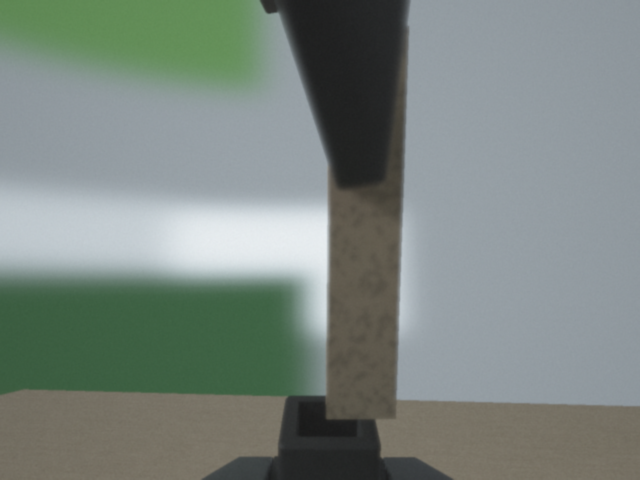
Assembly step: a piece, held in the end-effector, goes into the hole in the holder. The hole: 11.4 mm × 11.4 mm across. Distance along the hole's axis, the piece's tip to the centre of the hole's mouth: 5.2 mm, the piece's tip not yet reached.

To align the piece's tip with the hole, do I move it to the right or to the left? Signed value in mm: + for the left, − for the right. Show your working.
Tip at (358,401), hole at (328,418)
Gap along the axis ≈ 5.2 mm
Pushed straight in, it lands at (357,429)
Its miss has a component of 29.1 px to the right
Scale that way ≈ 5.66 px/mm
Offset = 29.1 / 5.66 = 5.1 mm
So: 5.1
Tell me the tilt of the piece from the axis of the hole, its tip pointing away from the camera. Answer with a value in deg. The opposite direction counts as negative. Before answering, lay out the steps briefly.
Tip at (358,401)
30 mm back along its center line: (361,227)
If it were straight, that would be at (361,227)
The difference has a component of 0.0 px nearer to the camera
At about 0.74 px/mm, that's 0.0 / 0.74 = 0.0 mm
Its rear end leans asin(0.0 / 30) = 0° that way
So: 0
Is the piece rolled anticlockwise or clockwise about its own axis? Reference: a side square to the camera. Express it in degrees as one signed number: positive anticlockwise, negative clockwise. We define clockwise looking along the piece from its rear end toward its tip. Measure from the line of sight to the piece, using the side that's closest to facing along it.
5
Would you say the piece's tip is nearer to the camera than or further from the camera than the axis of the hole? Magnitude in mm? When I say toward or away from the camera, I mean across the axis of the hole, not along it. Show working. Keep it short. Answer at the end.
Tip at (358,401), hole at (328,418)
Gap along the axis ≈ 5.2 mm
Pushed straight in, it lands at (357,429)
Its miss has a component of 10.3 px nearer to the camera
Scale that way ≈ 3.19 px/mm
Offset = 10.3 / 3.19 = 3.2 mm
So: Nearer, 3.2 mm
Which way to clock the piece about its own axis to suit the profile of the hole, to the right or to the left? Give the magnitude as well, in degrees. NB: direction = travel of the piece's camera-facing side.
0°
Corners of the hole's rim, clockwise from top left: (298,401), (357,401), (363,437), (295,436)
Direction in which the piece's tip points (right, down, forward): [-0.01, 0.99, 0.14]
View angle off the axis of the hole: 59°
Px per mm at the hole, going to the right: 5.5
